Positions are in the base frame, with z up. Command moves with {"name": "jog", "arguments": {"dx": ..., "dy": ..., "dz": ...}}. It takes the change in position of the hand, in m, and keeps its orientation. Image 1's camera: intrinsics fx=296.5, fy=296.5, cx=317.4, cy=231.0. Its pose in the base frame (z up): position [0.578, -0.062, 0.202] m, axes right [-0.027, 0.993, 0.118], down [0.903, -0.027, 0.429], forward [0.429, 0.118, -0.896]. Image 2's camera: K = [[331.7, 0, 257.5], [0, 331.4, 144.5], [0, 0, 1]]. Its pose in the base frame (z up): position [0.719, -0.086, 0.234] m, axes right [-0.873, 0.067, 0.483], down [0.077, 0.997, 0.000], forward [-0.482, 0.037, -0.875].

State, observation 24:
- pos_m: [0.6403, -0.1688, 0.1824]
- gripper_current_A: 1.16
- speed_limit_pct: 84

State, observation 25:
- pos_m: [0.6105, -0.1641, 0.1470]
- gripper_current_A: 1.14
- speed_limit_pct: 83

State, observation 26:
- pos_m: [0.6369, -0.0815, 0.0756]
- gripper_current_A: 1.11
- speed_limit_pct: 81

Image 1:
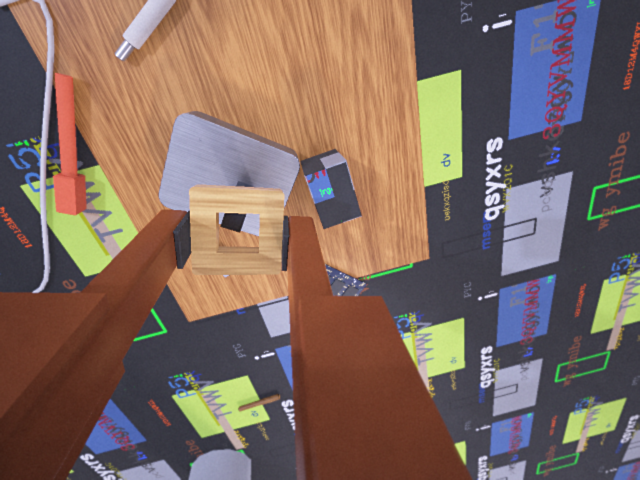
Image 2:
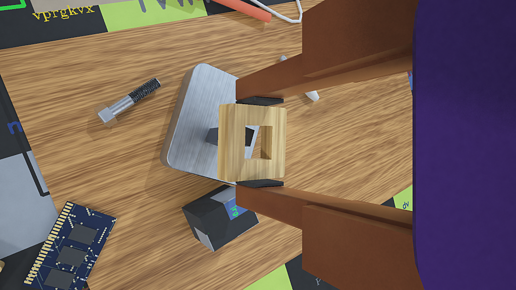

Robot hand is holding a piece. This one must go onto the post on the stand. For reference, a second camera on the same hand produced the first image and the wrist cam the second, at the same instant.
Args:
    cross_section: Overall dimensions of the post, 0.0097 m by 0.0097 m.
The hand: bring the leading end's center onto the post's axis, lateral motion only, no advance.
{"name": "jog", "arguments": {"dx": -0.0012, "dy": -0.0034, "dz": 0.0000}}

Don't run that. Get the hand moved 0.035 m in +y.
{"name": "jog", "arguments": {"dx": 0.0000, "dy": 0.0350, "dz": 0.0000}}
